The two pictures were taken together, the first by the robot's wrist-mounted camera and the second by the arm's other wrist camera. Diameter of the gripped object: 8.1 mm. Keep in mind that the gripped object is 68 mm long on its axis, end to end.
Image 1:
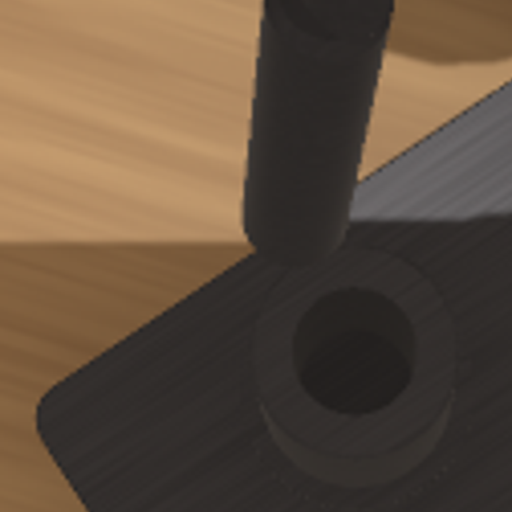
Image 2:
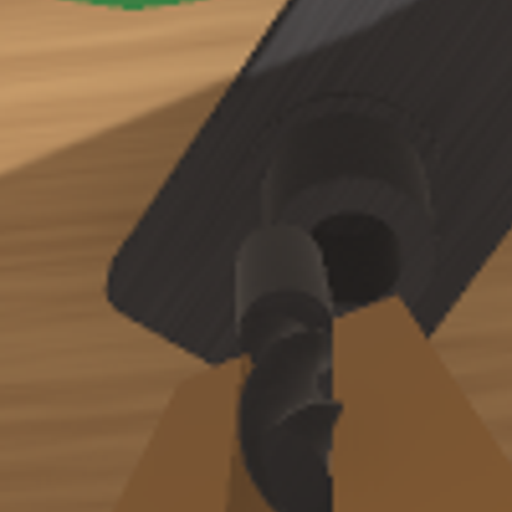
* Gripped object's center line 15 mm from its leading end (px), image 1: (309, 121)
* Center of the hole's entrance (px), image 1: (354, 351)
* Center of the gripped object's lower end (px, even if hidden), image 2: (279, 264)
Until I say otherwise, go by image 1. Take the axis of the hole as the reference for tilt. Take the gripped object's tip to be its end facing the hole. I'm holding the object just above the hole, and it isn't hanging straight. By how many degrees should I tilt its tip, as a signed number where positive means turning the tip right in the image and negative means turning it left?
7°
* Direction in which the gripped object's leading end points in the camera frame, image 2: [-0.03, -0.07, 1.00]
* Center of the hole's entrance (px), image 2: (351, 259)
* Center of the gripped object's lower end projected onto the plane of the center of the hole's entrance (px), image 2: (279, 214)
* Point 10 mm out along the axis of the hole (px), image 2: (354, 303)
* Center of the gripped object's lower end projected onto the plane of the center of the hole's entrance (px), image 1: (299, 259)
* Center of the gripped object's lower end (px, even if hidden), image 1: (293, 222)
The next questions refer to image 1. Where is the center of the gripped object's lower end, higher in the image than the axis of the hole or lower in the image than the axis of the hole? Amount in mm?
7.5 mm higher
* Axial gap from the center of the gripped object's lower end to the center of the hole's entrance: 11.7 mm
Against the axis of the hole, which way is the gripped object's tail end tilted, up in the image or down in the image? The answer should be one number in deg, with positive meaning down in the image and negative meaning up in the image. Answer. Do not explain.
-12
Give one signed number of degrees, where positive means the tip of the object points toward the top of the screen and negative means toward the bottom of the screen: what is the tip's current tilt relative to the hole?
-12
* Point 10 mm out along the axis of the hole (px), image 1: (353, 325)
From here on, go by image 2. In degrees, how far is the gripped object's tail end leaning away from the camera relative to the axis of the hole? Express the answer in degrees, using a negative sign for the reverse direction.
-13
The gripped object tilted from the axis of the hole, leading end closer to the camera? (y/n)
No
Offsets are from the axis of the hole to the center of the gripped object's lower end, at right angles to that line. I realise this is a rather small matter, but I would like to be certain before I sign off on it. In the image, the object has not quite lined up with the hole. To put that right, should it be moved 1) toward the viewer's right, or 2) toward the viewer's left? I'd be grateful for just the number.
1
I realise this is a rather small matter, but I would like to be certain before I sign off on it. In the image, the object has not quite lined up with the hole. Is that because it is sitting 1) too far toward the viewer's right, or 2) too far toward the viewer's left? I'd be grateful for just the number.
2
